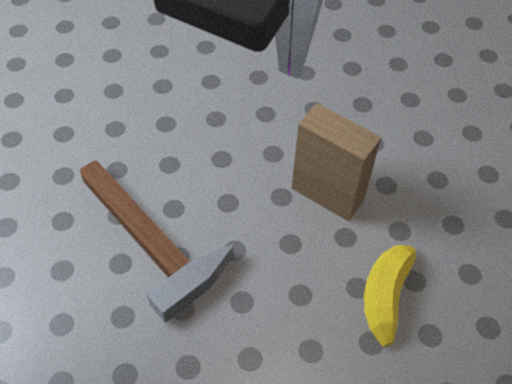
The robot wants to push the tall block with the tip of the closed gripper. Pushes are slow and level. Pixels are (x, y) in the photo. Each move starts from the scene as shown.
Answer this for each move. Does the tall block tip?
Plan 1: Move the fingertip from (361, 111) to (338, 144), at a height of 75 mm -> Yes.
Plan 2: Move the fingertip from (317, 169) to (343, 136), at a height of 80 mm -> Yes.
